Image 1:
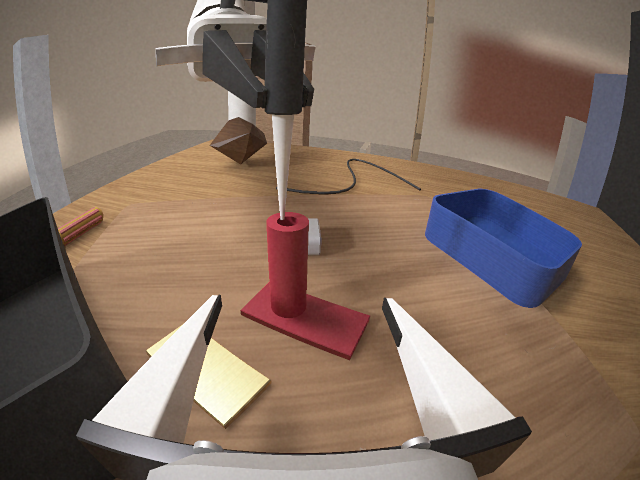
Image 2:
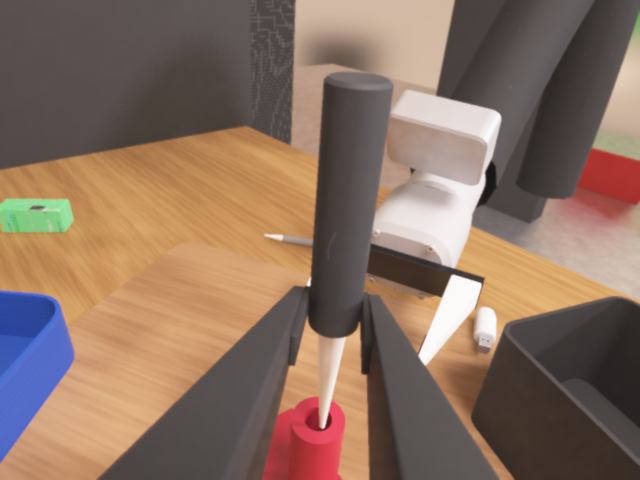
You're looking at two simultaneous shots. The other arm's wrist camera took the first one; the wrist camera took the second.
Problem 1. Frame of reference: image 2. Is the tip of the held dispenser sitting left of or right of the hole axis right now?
Right
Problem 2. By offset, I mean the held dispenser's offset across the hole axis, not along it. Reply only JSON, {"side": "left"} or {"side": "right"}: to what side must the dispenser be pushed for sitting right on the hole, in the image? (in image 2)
{"side": "left"}
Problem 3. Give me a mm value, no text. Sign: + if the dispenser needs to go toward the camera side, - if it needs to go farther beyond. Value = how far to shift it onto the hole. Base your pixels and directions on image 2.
-3.0
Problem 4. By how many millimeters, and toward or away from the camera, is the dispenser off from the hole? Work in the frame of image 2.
3.0 mm toward the camera.
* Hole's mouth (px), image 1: (287, 221)
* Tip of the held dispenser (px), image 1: (282, 218)
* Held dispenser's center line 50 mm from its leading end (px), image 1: (282, 121)
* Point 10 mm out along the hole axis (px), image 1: (287, 203)
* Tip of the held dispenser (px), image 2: (322, 426)
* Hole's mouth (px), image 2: (318, 419)
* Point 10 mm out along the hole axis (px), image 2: (319, 402)
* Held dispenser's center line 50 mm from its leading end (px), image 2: (332, 331)
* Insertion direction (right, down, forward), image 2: [-0.07, 0.86, 0.51]
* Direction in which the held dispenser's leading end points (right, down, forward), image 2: [-0.07, 0.86, 0.51]
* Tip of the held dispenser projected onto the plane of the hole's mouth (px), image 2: (322, 426)
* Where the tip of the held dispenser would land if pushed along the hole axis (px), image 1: (282, 219)
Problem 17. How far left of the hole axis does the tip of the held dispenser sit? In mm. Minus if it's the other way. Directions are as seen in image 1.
2.7
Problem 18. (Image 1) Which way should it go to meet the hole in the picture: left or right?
Right
